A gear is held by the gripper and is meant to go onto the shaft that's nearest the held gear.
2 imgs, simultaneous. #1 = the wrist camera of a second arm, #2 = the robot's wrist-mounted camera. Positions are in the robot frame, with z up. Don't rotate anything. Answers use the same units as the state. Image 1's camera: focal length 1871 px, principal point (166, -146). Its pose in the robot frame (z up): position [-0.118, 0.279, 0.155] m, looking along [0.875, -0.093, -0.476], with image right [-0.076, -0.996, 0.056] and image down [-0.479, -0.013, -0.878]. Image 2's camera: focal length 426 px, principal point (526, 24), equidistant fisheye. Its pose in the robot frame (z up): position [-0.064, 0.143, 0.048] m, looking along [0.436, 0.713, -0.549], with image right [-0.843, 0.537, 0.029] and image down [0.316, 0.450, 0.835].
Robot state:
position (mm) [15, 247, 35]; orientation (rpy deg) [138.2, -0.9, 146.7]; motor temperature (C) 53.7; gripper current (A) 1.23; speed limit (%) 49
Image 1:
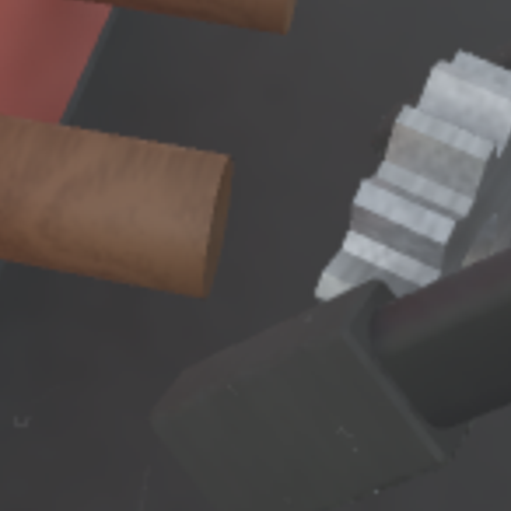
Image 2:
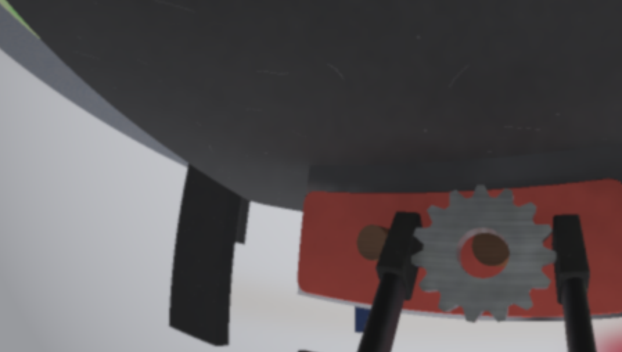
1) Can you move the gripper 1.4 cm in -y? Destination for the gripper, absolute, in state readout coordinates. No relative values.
[15, 233, 35]
